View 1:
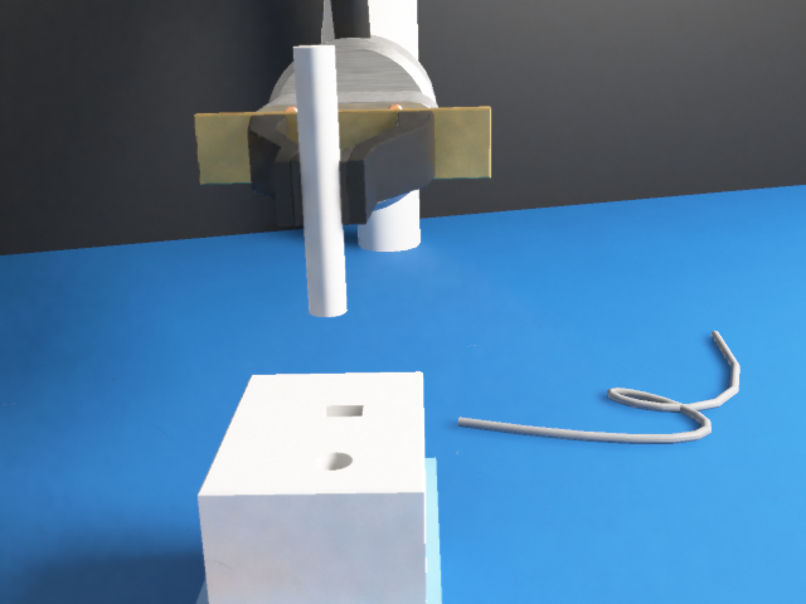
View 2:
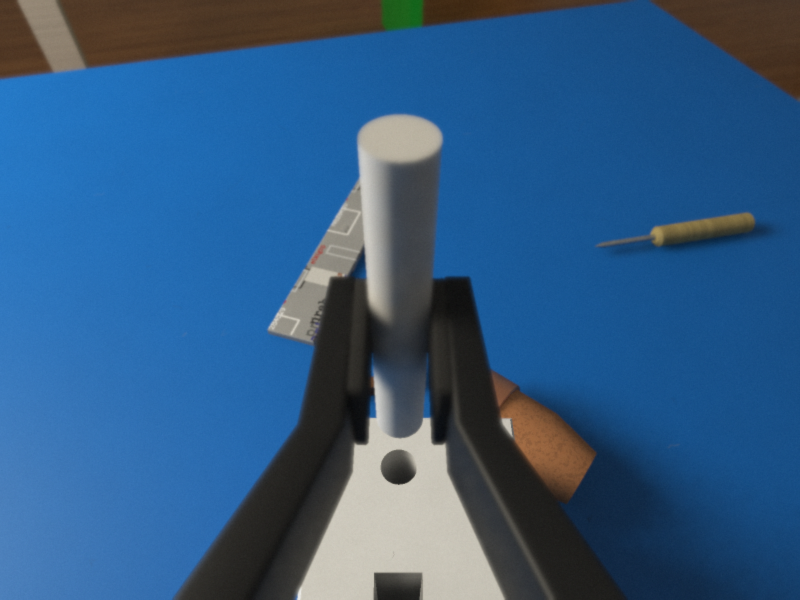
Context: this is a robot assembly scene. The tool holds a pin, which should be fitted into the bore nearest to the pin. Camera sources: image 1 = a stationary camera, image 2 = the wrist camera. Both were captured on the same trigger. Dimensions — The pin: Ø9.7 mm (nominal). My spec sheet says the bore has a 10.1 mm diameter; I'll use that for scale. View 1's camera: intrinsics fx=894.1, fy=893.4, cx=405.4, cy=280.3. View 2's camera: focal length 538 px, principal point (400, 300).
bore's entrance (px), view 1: (334, 461)
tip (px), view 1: (327, 310)
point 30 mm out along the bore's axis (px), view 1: (328, 355)
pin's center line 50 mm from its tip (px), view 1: (317, 116)
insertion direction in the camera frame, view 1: [0.02, 0.96, 0.29]
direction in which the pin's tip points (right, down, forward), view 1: [0.02, 0.96, 0.29]
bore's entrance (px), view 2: (398, 466)
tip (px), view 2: (400, 416)
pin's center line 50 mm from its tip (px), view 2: (400, 241)
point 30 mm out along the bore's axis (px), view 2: (398, 412)
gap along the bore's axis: 40.0 mm
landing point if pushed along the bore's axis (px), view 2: (400, 489)
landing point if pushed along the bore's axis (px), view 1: (335, 449)
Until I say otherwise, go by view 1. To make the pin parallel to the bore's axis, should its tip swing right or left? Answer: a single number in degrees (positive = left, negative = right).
0
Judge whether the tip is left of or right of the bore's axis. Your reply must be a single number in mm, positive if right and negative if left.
0.4
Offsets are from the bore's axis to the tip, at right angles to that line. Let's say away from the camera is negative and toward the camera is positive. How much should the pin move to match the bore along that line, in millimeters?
+6.4 mm
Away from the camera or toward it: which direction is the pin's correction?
Toward the camera.
